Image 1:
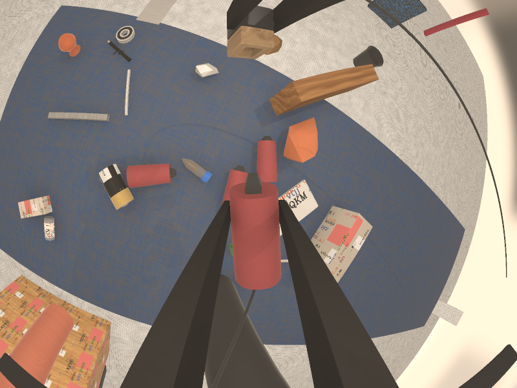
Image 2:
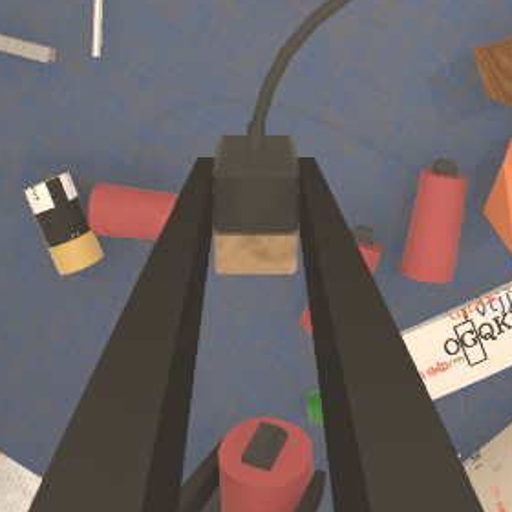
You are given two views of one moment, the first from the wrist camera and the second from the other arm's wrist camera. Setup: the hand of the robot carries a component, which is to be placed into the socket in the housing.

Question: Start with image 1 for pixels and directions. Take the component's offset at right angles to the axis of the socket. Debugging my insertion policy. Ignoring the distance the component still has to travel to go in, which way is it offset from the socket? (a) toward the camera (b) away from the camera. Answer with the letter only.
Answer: b

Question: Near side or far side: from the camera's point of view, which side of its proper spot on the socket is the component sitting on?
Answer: Far side

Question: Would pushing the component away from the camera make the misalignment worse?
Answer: Yes

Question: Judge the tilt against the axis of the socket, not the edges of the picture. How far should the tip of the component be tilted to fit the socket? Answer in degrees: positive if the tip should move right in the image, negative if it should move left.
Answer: +2°

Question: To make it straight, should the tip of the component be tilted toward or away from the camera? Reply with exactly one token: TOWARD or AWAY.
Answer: AWAY

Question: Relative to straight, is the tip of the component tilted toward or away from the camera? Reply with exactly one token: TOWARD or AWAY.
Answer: TOWARD
